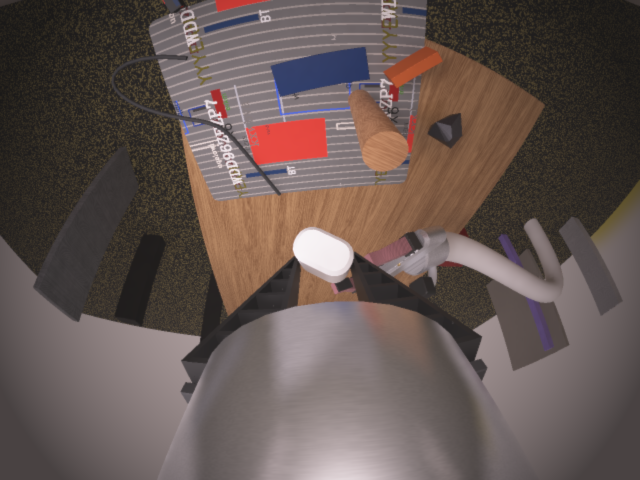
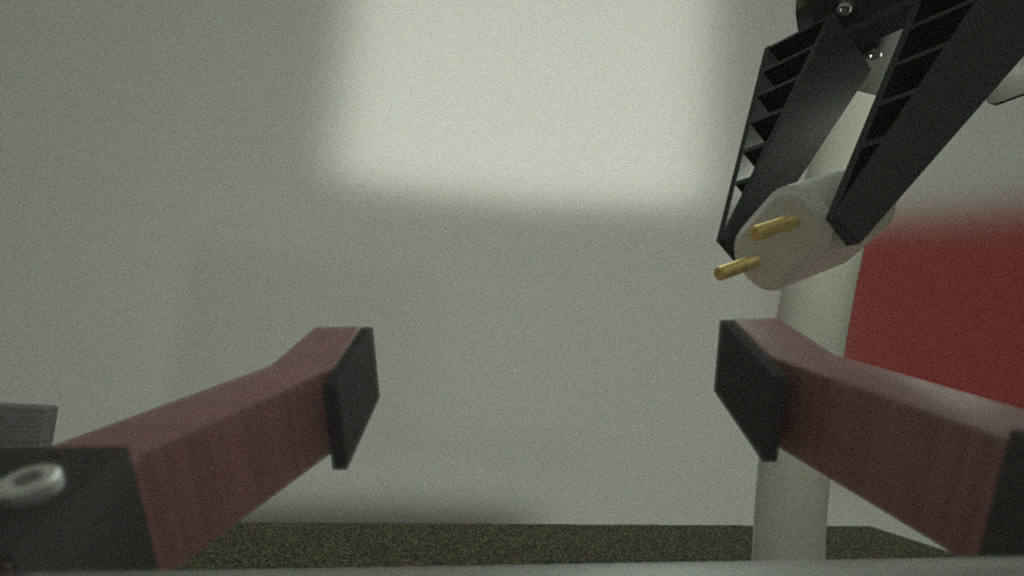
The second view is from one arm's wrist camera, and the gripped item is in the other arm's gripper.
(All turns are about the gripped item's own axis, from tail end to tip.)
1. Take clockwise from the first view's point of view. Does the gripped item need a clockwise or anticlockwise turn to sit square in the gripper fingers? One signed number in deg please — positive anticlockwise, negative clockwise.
31
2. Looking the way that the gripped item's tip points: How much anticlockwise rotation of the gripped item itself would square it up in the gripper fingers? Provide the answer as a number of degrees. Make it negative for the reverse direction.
31
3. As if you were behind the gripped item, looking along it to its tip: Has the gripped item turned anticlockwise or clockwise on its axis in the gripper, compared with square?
Clockwise
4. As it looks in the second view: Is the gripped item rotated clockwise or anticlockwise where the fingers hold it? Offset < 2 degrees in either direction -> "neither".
Anticlockwise
